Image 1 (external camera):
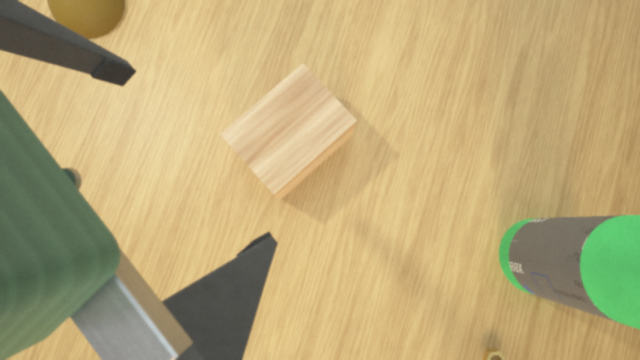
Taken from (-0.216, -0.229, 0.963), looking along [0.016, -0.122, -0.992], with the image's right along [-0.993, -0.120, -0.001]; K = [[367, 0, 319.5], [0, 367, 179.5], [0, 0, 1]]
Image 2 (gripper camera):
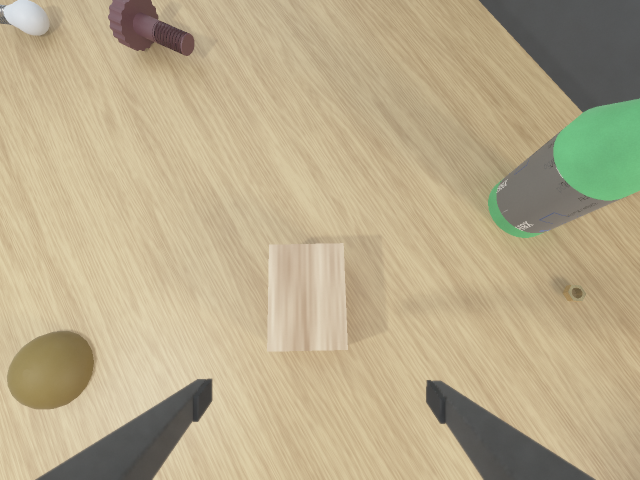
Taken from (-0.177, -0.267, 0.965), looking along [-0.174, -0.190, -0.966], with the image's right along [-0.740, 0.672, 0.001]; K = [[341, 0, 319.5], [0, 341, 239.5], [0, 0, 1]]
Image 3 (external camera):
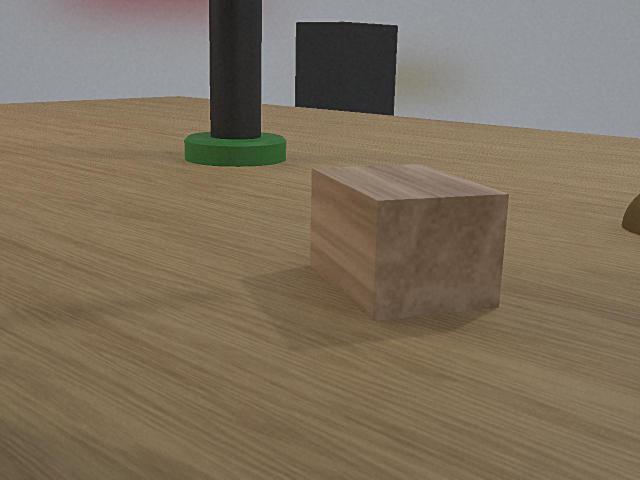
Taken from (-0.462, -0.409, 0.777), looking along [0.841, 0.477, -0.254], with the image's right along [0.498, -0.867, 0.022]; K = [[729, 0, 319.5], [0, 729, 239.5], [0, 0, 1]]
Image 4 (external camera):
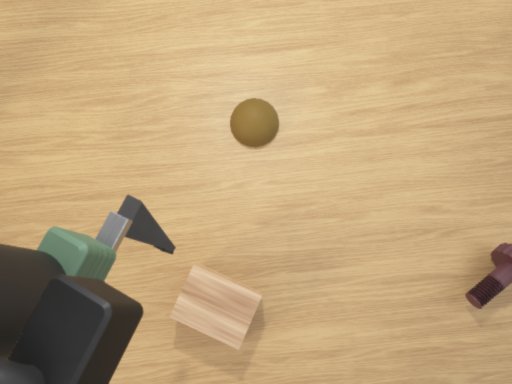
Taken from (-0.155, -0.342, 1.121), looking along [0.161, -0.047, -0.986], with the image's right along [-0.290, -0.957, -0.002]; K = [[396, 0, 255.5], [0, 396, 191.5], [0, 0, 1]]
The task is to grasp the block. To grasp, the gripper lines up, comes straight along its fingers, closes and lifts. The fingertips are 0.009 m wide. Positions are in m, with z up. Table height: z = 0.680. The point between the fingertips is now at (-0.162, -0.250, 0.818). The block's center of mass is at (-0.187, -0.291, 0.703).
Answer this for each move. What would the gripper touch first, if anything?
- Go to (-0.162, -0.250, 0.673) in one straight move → The table
